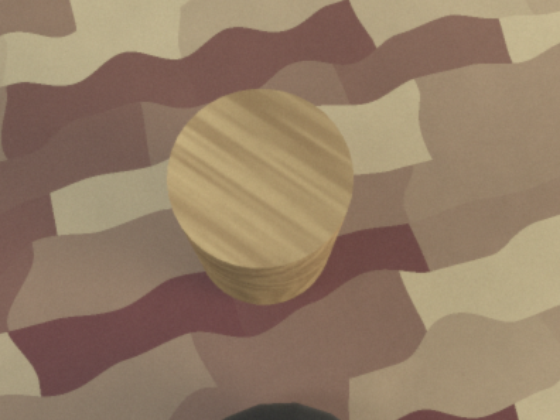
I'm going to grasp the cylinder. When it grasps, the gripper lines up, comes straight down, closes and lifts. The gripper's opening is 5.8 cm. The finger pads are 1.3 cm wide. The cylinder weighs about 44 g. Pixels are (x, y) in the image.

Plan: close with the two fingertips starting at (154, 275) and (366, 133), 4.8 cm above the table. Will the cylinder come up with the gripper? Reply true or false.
true
